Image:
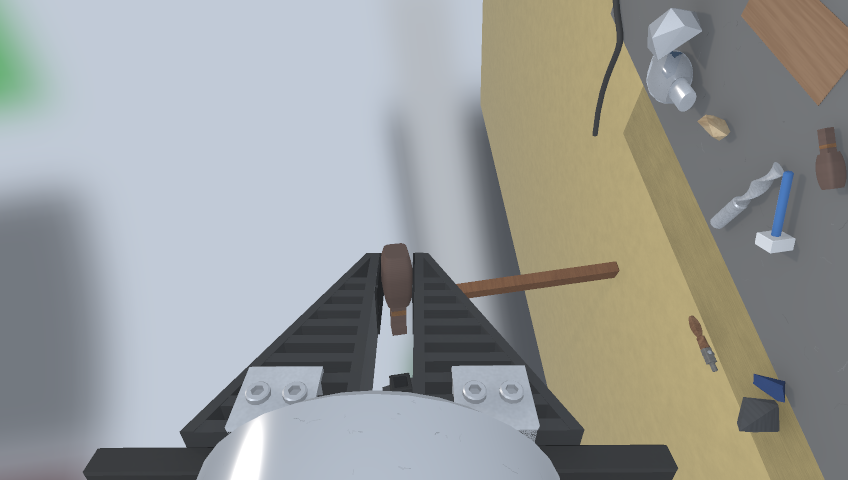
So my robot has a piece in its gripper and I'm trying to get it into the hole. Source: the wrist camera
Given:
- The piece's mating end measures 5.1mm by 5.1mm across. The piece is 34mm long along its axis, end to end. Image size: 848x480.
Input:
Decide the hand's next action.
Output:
It's lined up and straight, so slide it straight in.

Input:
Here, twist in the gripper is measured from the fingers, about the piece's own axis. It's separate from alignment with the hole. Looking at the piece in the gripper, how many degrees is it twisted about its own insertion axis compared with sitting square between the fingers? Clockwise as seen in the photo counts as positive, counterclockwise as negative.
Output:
-11°

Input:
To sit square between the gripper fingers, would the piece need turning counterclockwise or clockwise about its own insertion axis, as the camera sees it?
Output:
Clockwise

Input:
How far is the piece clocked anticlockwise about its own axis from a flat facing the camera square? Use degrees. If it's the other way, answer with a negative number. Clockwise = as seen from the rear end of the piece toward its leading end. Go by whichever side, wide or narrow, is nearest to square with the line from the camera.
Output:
7

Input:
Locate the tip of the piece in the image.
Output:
(398, 330)

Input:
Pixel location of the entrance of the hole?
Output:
(400, 381)

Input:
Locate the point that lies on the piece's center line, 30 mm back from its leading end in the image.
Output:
(396, 261)

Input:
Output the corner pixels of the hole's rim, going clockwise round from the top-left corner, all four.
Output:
(392, 376), (406, 374), (408, 385), (394, 387)

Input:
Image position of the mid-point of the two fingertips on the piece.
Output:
(398, 273)

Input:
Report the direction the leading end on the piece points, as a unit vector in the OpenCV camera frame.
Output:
[0.00, 0.84, 0.54]

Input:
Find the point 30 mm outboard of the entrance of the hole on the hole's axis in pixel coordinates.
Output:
(398, 323)

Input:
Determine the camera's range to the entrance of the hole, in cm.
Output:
18.6 cm

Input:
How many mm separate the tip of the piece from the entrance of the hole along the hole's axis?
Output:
26.8 mm

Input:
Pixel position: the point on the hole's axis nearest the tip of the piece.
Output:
(398, 330)

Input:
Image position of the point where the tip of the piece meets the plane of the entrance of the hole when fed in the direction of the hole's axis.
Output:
(400, 381)
